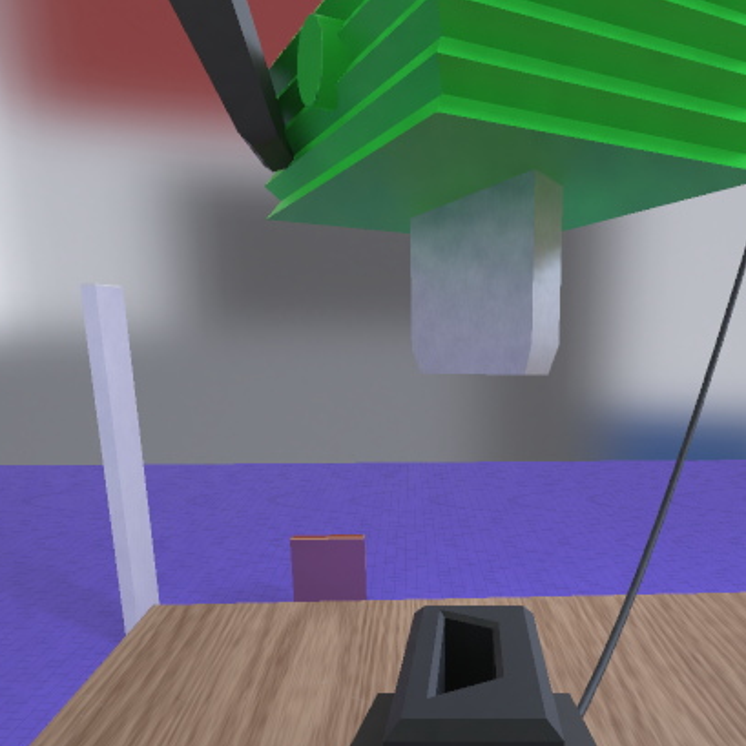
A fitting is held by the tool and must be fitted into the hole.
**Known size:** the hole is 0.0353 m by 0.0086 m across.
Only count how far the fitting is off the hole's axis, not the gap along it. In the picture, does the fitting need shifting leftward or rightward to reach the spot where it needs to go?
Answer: It needs shifting leftward.

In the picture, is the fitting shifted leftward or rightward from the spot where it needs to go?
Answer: It's shifted rightward.

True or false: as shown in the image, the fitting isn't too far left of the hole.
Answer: True

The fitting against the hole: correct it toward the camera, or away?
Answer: away
